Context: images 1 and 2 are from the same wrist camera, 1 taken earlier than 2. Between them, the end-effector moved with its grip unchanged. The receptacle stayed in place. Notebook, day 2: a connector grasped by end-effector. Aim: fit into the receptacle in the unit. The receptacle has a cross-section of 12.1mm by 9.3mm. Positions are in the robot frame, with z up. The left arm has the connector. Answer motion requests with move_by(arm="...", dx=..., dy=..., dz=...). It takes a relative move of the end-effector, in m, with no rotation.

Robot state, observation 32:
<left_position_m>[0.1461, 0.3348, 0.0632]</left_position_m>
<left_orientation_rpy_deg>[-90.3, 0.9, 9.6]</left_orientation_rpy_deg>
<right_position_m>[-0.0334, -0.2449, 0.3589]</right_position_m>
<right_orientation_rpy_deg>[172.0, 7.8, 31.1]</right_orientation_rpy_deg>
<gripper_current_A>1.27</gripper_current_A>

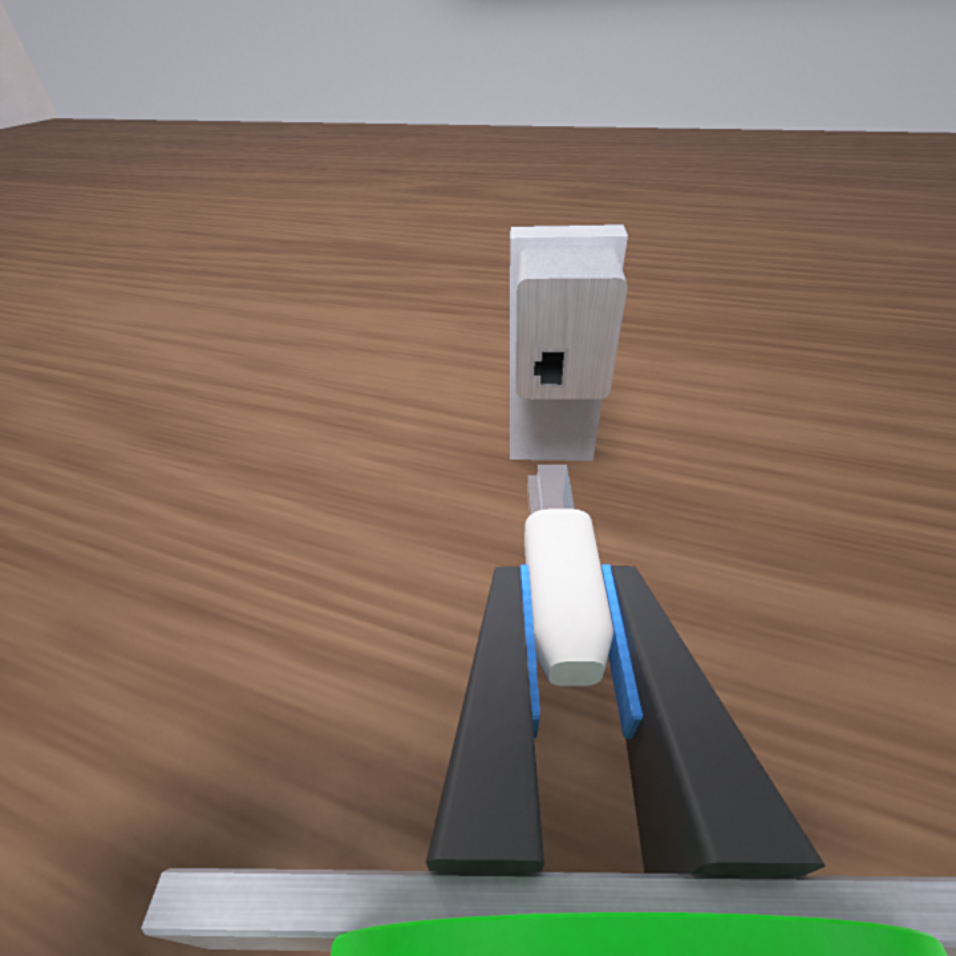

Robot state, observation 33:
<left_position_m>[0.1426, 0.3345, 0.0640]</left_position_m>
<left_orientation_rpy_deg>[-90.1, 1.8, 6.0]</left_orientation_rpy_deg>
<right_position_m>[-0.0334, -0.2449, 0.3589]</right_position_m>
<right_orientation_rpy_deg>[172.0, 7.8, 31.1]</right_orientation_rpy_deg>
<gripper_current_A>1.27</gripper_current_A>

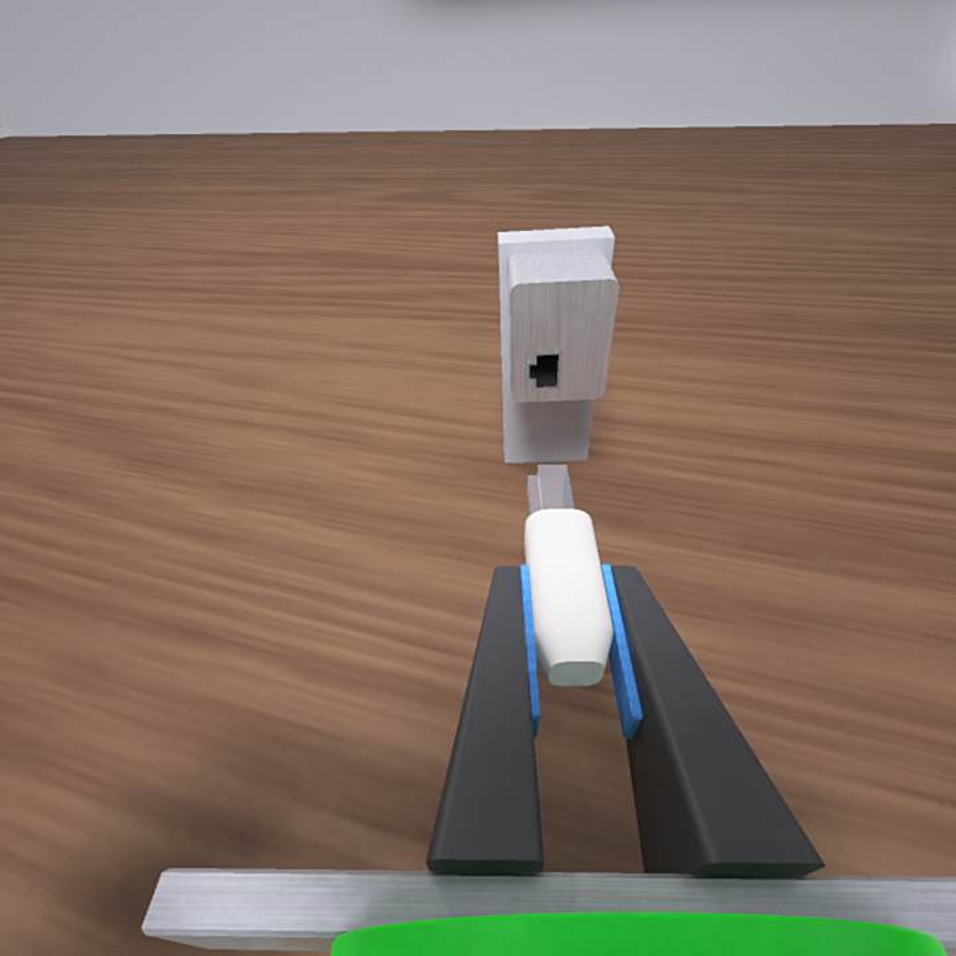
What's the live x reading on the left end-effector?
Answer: 0.1426 m
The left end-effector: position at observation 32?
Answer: [0.1461, 0.3348, 0.0632]
